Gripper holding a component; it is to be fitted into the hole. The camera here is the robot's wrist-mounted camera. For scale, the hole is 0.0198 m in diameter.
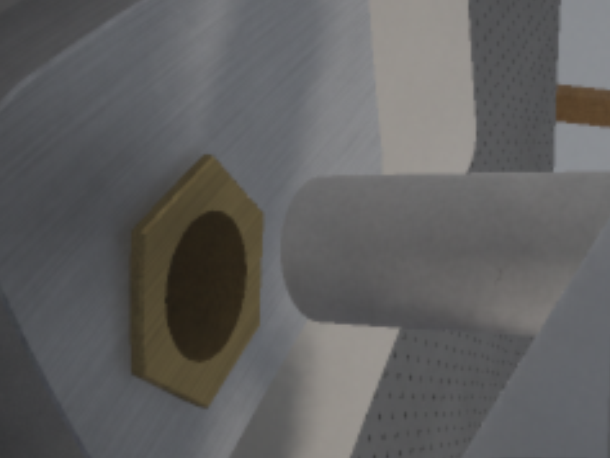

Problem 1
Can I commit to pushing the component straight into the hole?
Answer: No. Swing the component's tail end 5° toward the bottom of the picture and 11° to the far side, pivoting on its tip. Move the component 7.3 mm toward the bottom of the picture and 2.7 mm to the near side. Then push it straight in.
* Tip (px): (324, 249)
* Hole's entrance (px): (208, 286)
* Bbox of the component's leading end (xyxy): [280, 176, 362, 322]
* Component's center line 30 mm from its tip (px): (544, 254)
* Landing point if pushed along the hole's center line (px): (227, 233)
